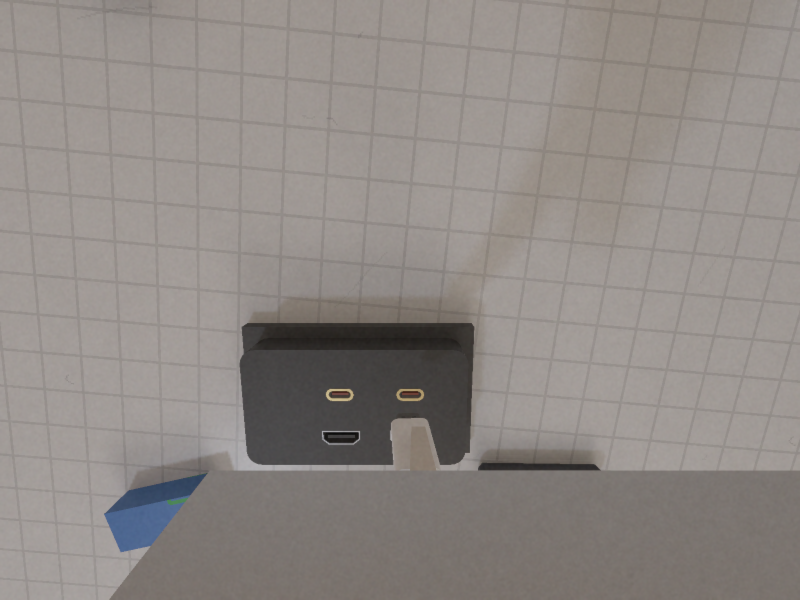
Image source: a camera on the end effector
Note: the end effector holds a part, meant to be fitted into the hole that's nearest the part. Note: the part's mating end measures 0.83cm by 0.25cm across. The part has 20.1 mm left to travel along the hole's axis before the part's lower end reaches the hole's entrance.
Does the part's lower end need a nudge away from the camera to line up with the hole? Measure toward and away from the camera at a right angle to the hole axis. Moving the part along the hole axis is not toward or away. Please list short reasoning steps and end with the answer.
Tip at (407, 416), hole at (410, 394)
Gap along the axis ≈ 20.1 mm
Pushed straight in, it lands at (406, 392)
Its miss has a component of 2.8 px toward the camera
Scale that way ≈ 2.33 px/mm
Offset = 2.8 / 2.33 = 1.2 mm
Final answer: Yes
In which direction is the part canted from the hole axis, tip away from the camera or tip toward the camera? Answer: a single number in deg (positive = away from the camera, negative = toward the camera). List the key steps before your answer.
Tip at (407, 416)
10 mm back along its center line: (410, 430)
If it were straight, that would be at (408, 430)
The difference has a component of 0.3 px toward the camera
At about 2.82 px/mm, that's 0.3 / 2.82 = 0.1 mm
Its rear end leans asin(0.1 / 10) = 1° that way, so its tip points away from the camera
Final answer: 1
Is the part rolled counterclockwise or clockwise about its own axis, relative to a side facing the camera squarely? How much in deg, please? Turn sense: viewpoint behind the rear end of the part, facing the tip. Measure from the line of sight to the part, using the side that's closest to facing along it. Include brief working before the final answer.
Across its tip, its midline runs from (396, 416) to (419, 415)
Square to the camera, that would run from (396, 418) to (419, 413)
So it's rolled about 9° clockwise
Final answer: Clockwise, 9°
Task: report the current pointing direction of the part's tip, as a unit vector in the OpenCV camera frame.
[-0.06, -0.18, 0.98]
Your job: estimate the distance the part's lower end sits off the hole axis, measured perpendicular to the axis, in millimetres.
1.7 mm
